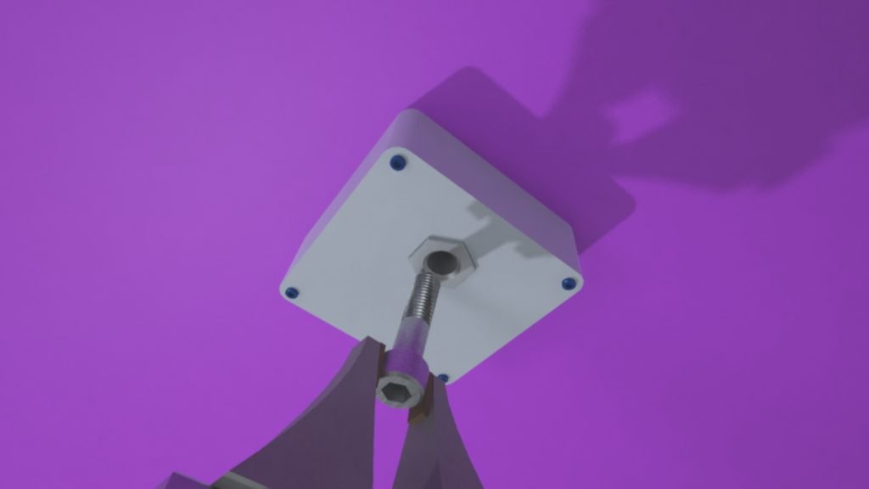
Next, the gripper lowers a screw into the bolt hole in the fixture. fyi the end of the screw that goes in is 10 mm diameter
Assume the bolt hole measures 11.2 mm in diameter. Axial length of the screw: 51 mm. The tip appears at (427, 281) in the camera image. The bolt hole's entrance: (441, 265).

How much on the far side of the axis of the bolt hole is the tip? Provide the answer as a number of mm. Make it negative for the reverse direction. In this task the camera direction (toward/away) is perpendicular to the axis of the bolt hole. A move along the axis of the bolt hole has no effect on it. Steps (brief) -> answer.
Tip at (427, 281), bolt hole at (441, 265)
Gap along the axis ≈ 2.8 mm
Pushed straight in, it lands at (428, 276)
Its miss has a component of 13.2 px to the far side
Scale that way ≈ 2.09 px/mm
Offset = 13.2 / 2.09 = 6.3 mm
=> 6.3
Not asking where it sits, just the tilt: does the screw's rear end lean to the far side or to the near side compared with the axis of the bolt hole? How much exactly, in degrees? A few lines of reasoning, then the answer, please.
If it were straight, the screw would be seen about 42° from end-on
It's seen about 39° from end-on
Its rear end leans 42 - 39 = 3° to the near side, so its tip points to the far side
=> near side, 3°
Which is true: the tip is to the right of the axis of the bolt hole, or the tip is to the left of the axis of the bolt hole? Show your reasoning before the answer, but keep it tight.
Tip at (427, 281), bolt hole at (441, 265)
Gap along the axis ≈ 2.8 mm
Pushed straight in, it lands at (428, 276)
Its miss has a component of 11.7 px left
Scale that way ≈ 2.74 px/mm
Offset = 11.7 / 2.74 = 4.3 mm
=> left
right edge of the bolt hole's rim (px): (457, 267)
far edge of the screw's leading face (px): (426, 291)
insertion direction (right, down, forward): [0.10, -0.60, 0.79]
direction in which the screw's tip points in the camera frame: [0.16, -0.55, 0.82]
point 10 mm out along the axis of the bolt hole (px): (439, 284)
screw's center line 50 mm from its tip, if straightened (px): (408, 398)
